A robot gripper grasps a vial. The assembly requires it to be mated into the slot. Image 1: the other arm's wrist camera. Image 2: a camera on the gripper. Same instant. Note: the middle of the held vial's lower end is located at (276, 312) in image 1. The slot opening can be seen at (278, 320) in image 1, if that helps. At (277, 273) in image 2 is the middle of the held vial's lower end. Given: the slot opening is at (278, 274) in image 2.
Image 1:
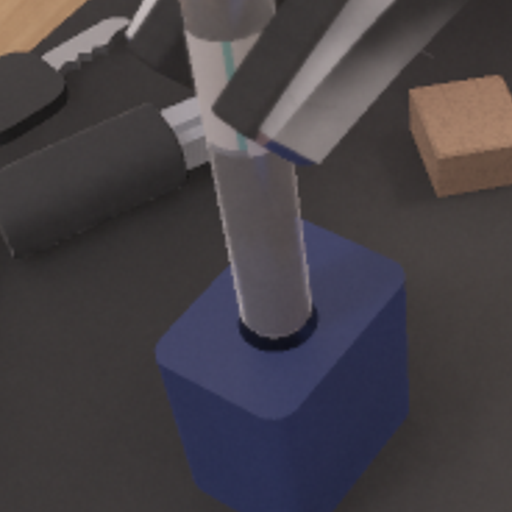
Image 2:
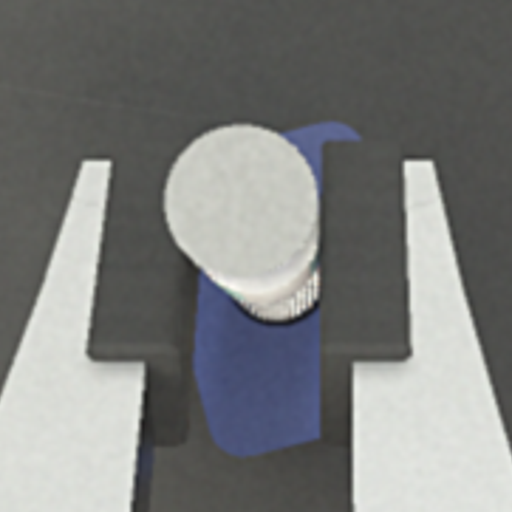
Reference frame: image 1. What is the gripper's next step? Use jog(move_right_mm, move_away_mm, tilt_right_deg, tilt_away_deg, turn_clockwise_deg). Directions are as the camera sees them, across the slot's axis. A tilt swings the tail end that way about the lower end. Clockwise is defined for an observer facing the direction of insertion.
jog(0.0, 0.0, 0, 0, 0)
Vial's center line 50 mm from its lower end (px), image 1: (229, 17)
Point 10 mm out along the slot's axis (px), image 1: (270, 272)
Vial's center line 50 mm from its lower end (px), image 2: (254, 227)
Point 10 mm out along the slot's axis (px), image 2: (274, 267)
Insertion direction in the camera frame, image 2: [0.00, 0.09, 1.00]
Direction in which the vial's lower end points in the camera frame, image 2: [0.00, 0.09, 1.00]
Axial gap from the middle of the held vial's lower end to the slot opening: 1.8 mm
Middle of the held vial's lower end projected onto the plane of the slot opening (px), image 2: (277, 274)
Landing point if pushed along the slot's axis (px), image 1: (278, 320)
